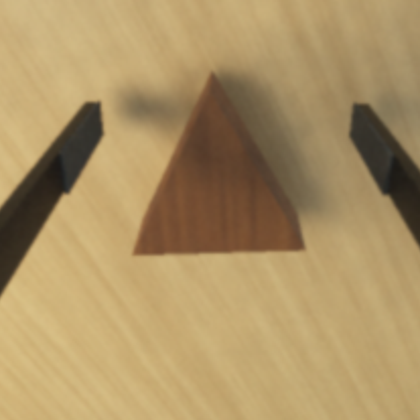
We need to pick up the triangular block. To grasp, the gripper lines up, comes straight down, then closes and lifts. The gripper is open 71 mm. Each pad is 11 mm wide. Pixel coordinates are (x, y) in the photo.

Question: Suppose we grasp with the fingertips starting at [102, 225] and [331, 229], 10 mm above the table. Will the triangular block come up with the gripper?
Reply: Yes.
